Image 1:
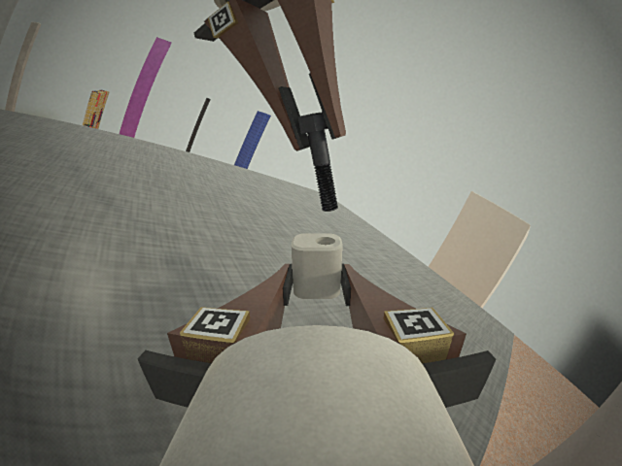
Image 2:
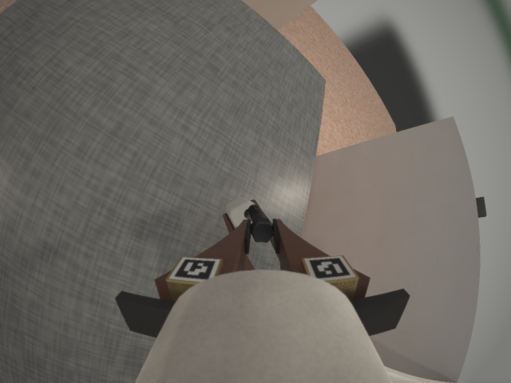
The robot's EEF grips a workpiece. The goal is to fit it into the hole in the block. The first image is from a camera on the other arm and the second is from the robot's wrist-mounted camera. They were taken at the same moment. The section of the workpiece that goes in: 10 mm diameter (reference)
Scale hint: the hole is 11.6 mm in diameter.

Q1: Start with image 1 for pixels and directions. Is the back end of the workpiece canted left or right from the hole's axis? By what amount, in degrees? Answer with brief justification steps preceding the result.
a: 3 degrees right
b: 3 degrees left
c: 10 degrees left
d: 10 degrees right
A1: Tip at (330, 208)
50 mm back along its center line: (314, 122)
If it were straight, that would be at (331, 121)
The difference has a component of 16.9 px left
At about 1.85 px/mm, that's 16.9 / 1.85 = 9.1 mm
Its back end leans asin(9.1 / 50) = 10° that way, so its tip points right
So: c
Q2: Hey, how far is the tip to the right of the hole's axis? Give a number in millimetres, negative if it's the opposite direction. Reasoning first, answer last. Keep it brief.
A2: Tip at (330, 208), hole at (325, 240)
Gap along the axis ≈ 16.8 mm
Pushed straight in, it lands at (329, 235)
Its miss has a component of 4.2 px right
Scale that way ≈ 1.7 px/mm
Offset = 4.2 / 1.7 = 2.5 mm
So: 2.5
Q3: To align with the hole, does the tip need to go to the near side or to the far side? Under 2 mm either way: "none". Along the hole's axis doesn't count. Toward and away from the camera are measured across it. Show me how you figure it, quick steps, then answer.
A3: Image 1: tip at (330, 208), hole at (325, 240)
Image 2: tip at (253, 209), hole at (249, 213)
Let g be the gap along the axis, d the offset away from image 1's camera, and s the offset to the right in image 1
s ≈ 2.5 mm
In image 1 it looks 18.5 mm out along the axis: 0.92 g + 0.4 d = 18.5
In image 2 it looks 0.0 mm out along the axis: 0.33 g - 0.84 d + 0.42 s = 0.0
Solving: g = 16.7 mm, d = 7.8 mm
So: near side
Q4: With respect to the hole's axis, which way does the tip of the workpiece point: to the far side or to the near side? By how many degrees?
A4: 3 degrees to the far side
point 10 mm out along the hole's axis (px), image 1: (325, 224)
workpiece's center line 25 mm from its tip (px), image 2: (257, 218)
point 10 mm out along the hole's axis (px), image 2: (252, 216)
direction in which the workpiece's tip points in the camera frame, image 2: [-0.16, -0.20, 0.97]
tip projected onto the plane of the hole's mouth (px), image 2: (248, 206)
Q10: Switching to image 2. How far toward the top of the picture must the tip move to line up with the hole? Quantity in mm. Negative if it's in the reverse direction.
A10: -8.2
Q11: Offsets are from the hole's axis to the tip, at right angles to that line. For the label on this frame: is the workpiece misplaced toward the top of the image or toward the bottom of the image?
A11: Top
